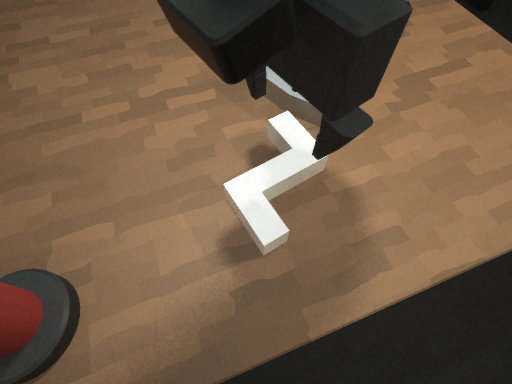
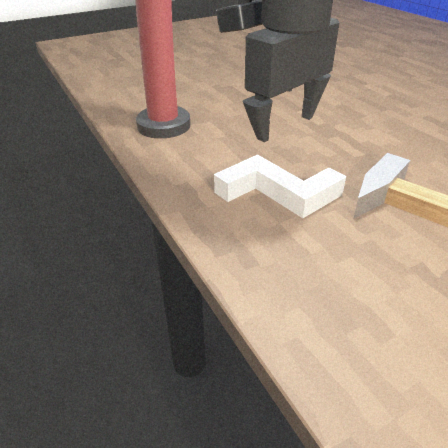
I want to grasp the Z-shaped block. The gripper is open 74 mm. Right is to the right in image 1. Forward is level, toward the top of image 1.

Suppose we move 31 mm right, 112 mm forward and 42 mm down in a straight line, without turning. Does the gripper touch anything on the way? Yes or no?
No
